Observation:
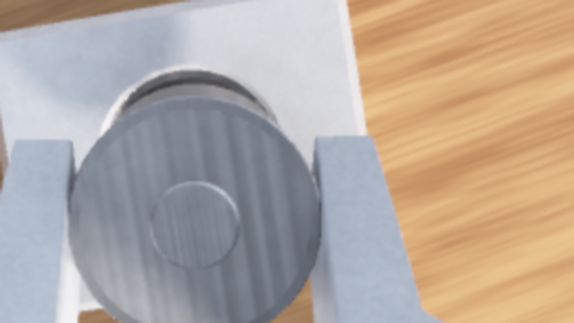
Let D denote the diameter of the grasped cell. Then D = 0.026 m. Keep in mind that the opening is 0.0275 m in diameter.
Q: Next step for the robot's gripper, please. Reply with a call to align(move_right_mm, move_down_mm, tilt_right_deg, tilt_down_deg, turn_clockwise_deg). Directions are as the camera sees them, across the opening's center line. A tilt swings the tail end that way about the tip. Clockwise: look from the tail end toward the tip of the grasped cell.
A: align(-0.4, 0.0, 0, 0, 0)
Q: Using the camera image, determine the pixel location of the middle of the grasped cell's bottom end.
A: (194, 166)
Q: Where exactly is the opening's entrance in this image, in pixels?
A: (191, 158)
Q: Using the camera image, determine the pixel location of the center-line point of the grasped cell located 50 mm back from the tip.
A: (194, 224)
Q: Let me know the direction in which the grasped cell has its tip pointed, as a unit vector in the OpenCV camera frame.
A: [0.02, -0.07, 1.00]
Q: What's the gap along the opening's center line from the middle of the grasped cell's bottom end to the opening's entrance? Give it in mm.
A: Unclear from nearly end-on: about 0 to 18 mm. A look from the side would help.
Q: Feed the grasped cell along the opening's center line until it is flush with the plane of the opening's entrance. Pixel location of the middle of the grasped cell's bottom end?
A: (194, 159)
